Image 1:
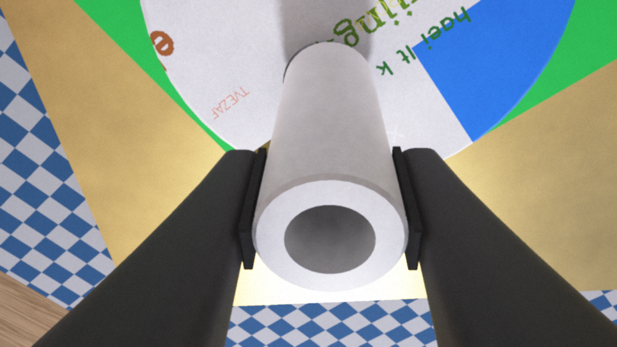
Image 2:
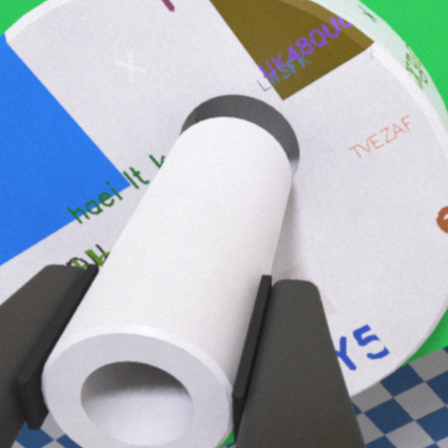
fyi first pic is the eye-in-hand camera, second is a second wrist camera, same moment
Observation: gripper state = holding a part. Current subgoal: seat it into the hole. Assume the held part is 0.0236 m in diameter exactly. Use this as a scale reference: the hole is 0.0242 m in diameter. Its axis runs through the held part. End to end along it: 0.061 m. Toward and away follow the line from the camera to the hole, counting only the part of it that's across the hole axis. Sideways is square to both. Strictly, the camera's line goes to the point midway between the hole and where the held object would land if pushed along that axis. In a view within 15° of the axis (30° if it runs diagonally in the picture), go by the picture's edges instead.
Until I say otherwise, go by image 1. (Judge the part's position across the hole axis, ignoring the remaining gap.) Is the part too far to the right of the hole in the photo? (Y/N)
Y
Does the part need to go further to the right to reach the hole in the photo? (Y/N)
N
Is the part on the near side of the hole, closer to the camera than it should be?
Yes
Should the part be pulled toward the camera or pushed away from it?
pushed
